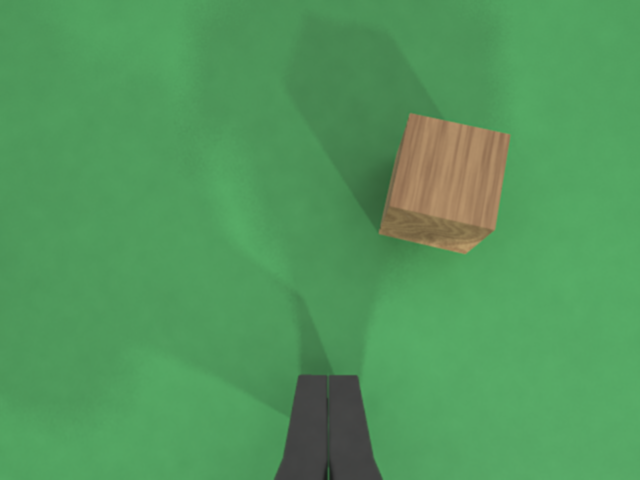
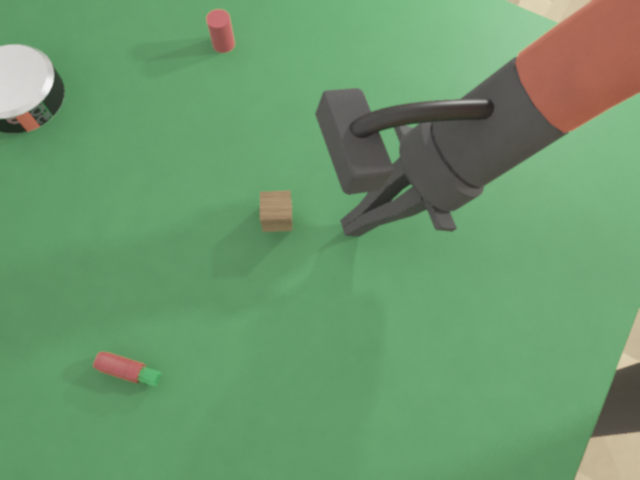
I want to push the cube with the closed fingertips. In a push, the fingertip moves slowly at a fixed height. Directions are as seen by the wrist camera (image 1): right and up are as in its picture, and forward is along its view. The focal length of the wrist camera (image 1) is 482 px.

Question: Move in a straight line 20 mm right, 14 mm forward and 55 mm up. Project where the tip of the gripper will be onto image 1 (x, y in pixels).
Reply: (395, 201)

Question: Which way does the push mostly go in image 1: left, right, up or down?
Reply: up

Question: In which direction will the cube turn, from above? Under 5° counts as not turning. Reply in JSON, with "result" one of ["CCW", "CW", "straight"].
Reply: {"result": "CW"}

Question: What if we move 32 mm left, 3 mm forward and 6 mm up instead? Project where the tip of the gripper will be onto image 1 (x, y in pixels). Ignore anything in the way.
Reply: (211, 375)

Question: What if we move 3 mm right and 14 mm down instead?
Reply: (340, 455)

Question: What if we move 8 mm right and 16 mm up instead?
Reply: (357, 343)
